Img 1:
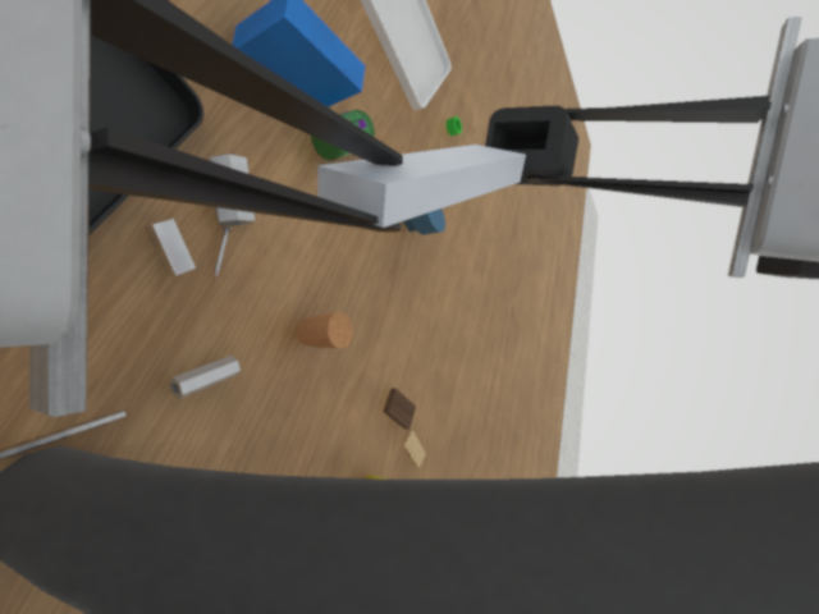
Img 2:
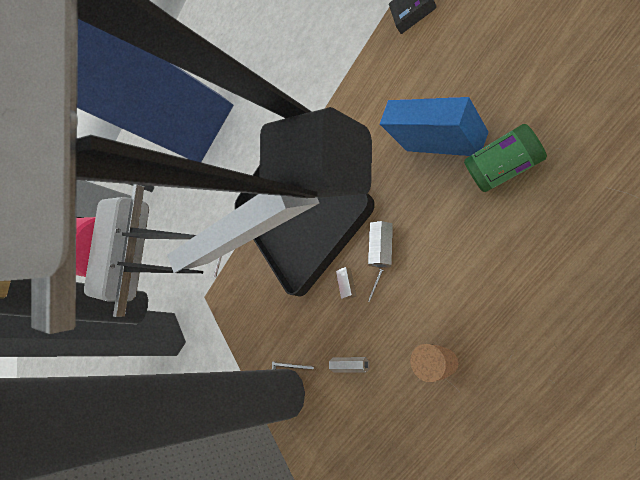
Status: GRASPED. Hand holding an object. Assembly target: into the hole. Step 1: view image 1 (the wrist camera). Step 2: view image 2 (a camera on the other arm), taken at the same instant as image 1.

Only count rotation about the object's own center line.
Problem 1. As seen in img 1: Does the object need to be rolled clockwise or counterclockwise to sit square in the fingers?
Counterclockwise
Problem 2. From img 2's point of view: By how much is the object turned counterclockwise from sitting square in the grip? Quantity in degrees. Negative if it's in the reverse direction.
+19.3
